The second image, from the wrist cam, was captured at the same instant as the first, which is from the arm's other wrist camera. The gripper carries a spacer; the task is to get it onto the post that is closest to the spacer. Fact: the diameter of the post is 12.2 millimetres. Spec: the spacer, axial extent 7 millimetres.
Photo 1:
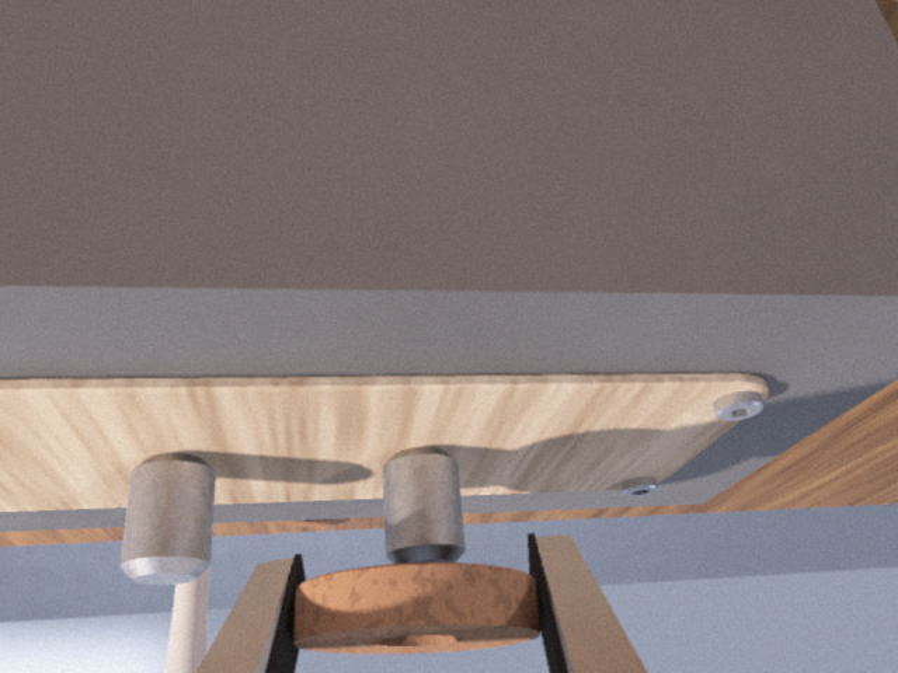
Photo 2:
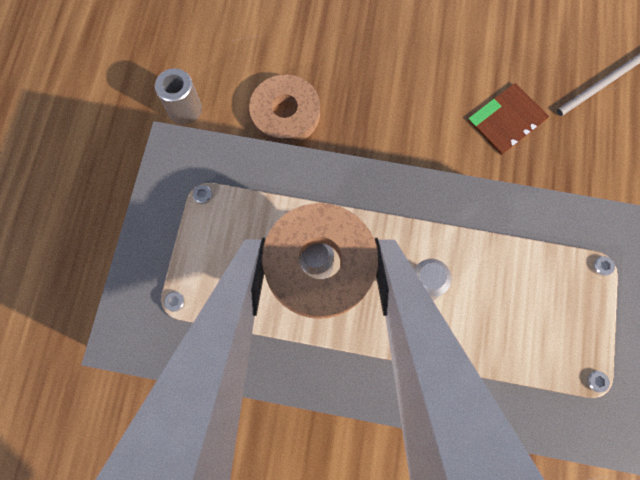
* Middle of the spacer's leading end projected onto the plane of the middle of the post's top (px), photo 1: (415, 561)
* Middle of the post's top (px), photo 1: (426, 565)
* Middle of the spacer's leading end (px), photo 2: (319, 263)
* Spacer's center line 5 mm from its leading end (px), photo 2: (320, 259)
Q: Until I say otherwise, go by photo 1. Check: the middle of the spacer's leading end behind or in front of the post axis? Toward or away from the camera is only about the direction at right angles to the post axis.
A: In front
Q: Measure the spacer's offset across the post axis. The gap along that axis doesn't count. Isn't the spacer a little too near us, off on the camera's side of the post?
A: Yes
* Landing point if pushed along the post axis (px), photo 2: (319, 265)
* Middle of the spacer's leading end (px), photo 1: (417, 586)
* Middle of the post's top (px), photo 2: (315, 254)
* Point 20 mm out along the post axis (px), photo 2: (314, 237)
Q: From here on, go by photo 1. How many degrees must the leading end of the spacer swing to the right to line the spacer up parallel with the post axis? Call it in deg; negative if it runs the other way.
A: -2
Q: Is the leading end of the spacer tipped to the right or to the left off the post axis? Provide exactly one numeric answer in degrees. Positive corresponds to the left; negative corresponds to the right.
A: -2
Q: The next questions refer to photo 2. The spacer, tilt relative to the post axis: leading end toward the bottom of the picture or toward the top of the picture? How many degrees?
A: 0°
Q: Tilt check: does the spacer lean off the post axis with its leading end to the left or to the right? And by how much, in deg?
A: Left, 2°
